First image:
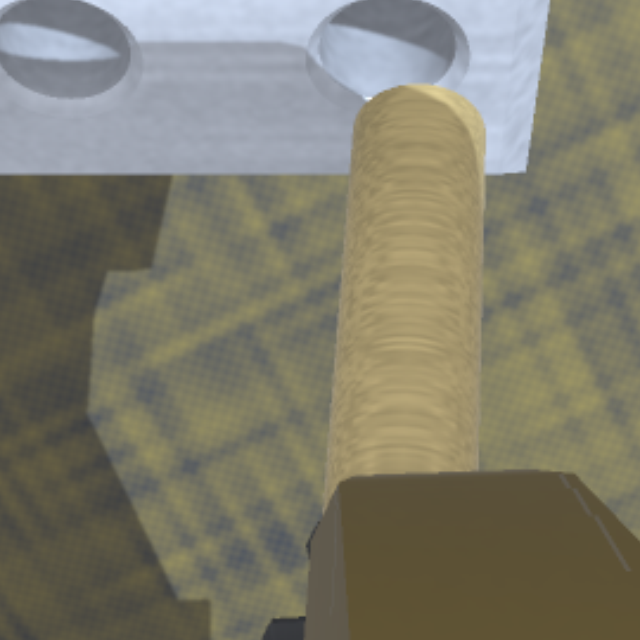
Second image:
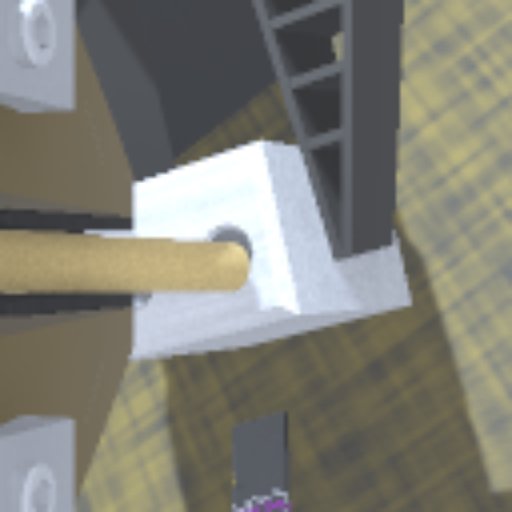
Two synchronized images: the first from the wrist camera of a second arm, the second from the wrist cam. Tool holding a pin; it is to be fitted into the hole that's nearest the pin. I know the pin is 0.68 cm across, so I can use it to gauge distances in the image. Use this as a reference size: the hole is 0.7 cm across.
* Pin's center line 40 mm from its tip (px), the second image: (25, 261)
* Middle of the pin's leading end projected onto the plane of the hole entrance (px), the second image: (240, 267)

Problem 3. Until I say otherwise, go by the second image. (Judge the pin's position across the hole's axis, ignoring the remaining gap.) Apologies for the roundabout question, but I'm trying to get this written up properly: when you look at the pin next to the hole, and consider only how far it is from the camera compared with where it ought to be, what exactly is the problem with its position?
It's too close to the camera

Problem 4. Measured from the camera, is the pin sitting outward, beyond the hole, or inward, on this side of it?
Inward

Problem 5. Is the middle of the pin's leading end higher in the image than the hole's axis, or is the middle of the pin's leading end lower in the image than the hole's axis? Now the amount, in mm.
Lower, 1.7 mm

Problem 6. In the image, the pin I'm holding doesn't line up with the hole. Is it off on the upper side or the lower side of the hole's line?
lower
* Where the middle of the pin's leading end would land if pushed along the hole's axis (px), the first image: (417, 90)
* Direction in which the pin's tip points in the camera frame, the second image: [0.63, 0.02, 0.77]
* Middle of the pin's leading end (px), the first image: (419, 134)

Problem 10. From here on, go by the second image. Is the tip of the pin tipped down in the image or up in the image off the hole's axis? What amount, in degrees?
Down, 1.2°
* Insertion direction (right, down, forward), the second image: [0.58, 0.00, 0.82]
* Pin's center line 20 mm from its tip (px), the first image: (402, 455)
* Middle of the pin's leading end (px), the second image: (228, 267)

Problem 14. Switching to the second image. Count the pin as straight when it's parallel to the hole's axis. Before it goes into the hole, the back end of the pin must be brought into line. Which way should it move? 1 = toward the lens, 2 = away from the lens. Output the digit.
1
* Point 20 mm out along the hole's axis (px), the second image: (146, 254)
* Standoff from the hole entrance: 3.1 mm
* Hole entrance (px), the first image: (387, 59)
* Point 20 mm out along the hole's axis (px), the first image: (394, 382)
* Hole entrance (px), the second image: (226, 254)

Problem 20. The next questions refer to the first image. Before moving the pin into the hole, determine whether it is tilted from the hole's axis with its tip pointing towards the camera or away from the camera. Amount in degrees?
Away, 2.3°

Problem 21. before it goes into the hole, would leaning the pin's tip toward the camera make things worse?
no
